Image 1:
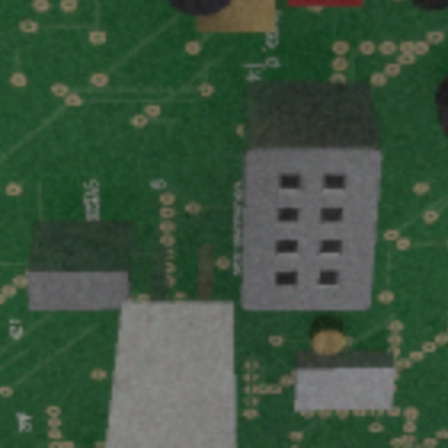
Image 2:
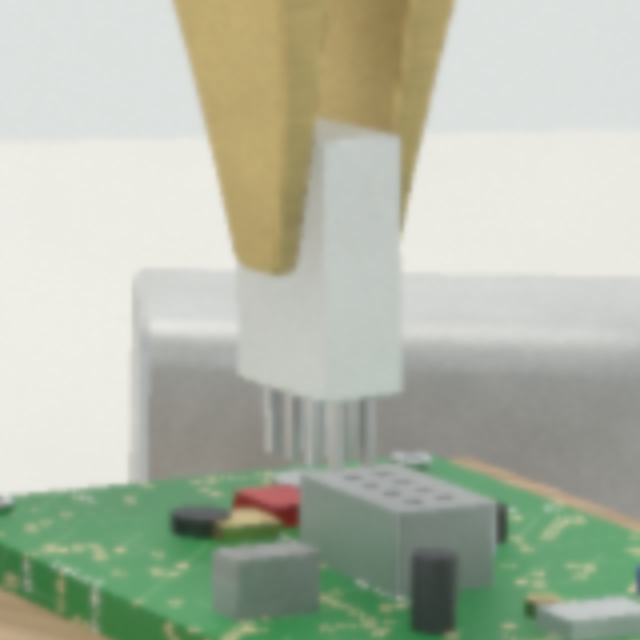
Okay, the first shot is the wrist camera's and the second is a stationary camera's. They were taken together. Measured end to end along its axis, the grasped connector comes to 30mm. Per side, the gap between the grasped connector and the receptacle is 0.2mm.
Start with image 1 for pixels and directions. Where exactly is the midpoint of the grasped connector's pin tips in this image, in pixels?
(184, 300)

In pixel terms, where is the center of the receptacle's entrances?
(309, 232)

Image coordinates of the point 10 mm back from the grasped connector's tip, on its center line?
(178, 414)

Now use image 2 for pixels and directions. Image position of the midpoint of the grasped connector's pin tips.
(320, 459)

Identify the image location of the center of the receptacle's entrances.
(397, 487)

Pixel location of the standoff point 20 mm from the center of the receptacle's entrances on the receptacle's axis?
(403, 273)

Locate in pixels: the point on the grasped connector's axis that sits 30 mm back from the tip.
(315, 131)

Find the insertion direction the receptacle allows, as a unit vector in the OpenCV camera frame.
[-0.01, 0.99, 0.15]

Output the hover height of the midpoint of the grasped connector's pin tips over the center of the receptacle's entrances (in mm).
4.1 mm

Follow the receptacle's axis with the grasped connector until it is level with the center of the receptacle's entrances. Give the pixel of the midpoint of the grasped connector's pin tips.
(319, 503)

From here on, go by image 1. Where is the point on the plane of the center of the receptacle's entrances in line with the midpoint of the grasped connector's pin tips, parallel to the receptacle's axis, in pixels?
(186, 258)

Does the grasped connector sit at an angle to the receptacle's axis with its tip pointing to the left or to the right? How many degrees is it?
right, 1°

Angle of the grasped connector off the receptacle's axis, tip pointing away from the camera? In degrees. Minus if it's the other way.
2

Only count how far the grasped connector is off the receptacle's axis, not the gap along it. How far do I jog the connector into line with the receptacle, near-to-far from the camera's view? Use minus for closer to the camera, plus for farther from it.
-2.5 mm

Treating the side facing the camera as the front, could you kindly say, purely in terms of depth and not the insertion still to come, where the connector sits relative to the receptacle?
Behind it
